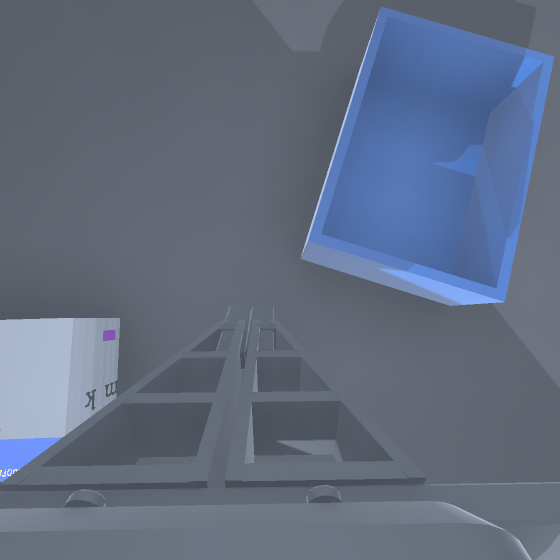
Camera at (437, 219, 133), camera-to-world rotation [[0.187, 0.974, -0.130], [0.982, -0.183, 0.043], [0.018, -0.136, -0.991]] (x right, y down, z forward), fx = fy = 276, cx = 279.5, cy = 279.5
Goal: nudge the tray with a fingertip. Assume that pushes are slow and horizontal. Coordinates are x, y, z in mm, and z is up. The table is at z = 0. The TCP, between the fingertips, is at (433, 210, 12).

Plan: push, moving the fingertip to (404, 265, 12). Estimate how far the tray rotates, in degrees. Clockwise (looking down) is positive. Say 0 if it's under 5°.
0
